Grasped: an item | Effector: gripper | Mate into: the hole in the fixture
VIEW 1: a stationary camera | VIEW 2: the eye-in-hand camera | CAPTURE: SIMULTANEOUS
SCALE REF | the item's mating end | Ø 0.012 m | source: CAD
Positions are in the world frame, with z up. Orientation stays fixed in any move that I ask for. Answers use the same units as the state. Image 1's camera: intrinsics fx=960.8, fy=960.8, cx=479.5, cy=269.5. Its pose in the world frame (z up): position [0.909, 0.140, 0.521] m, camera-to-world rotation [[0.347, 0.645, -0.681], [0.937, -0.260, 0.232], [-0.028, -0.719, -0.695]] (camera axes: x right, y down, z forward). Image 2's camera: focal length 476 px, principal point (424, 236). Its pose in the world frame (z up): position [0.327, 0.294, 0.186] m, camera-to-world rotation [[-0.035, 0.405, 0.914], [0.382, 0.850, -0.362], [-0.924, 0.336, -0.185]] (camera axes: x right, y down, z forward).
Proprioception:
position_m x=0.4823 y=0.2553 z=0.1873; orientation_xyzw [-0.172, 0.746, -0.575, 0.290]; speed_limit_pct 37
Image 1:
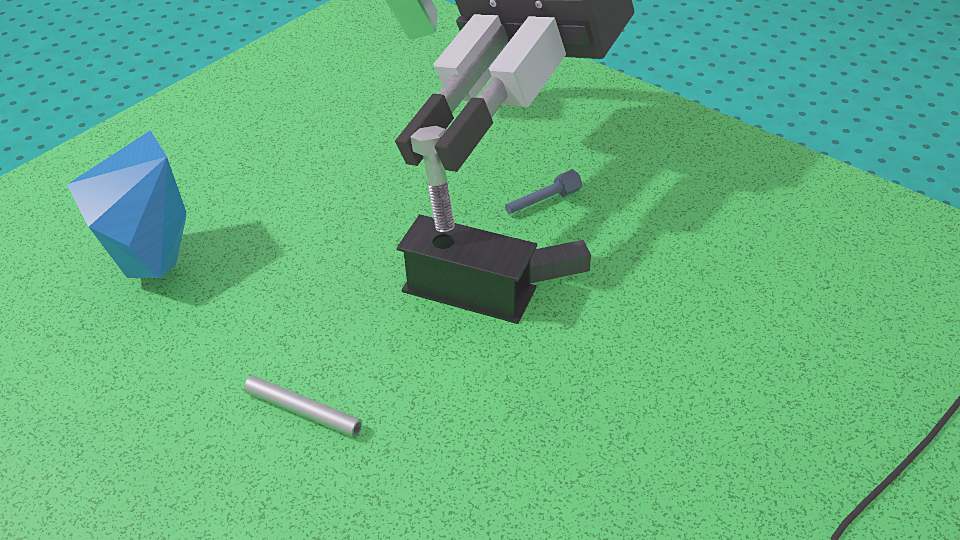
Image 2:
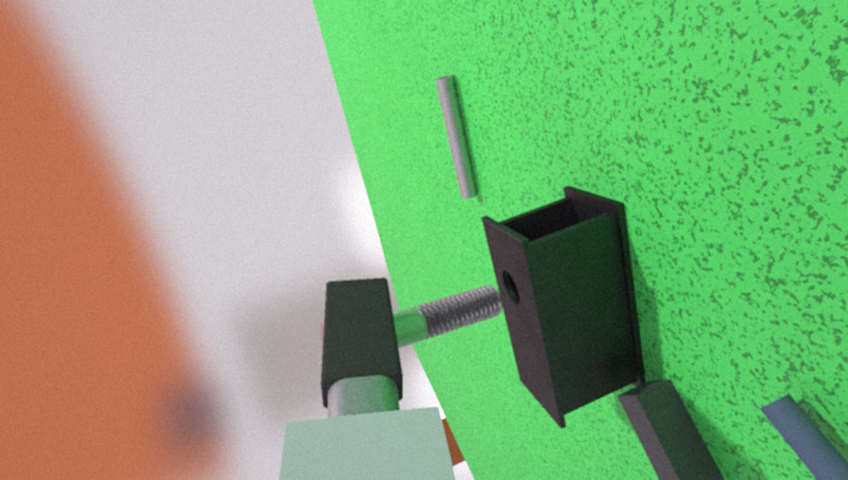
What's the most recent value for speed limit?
37%

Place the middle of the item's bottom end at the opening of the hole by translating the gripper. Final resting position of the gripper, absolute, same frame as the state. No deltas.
x=0.4841 y=0.2530 z=0.1786
